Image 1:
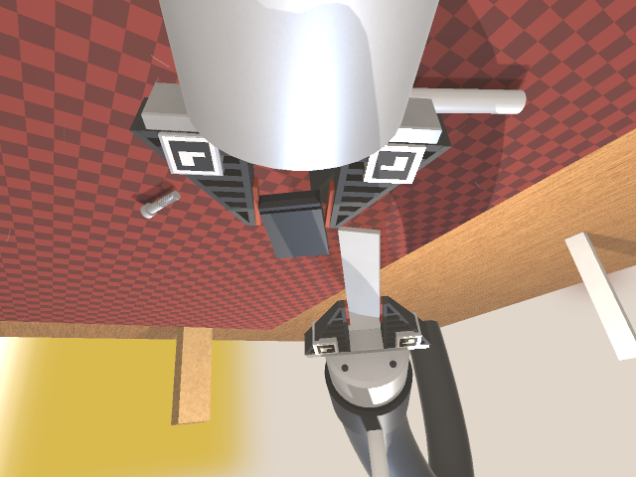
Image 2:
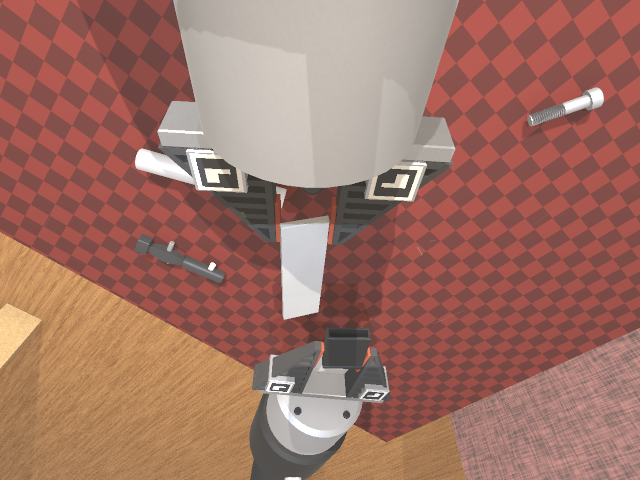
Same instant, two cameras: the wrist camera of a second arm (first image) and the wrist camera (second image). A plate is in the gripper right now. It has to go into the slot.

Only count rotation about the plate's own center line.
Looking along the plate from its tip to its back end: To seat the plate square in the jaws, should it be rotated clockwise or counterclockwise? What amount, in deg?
16 degrees counterclockwise
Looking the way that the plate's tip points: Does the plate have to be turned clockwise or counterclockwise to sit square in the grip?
Clockwise
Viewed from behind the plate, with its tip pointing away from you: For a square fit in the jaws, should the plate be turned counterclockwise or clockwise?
Clockwise
